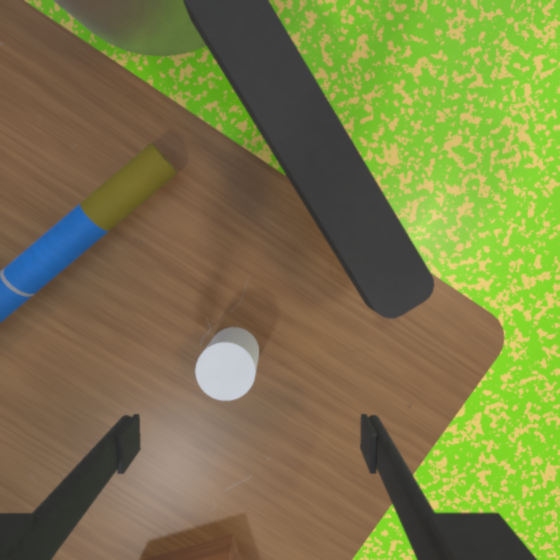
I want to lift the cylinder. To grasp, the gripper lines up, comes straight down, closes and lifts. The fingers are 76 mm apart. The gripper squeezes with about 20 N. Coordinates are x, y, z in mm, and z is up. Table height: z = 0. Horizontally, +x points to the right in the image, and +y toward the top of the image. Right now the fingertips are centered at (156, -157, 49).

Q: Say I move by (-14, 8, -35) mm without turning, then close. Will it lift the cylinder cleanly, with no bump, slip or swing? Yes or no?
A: Yes

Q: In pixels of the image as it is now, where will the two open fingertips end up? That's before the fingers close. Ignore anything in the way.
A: (137, 375) and (311, 375)
